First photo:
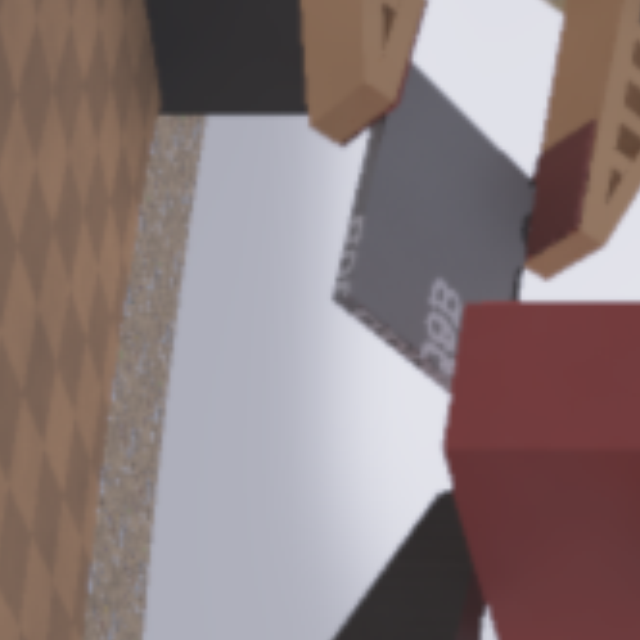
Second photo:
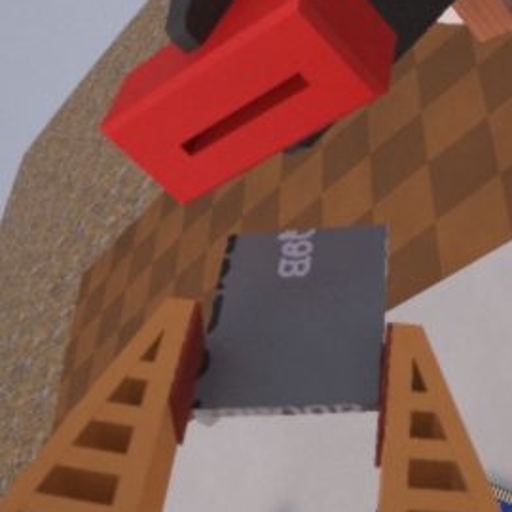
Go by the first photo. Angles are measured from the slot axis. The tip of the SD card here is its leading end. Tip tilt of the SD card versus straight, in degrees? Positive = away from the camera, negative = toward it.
+4°
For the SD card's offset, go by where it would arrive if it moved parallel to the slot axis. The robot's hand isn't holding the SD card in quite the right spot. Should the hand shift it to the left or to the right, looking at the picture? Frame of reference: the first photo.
It should shift it to the right.
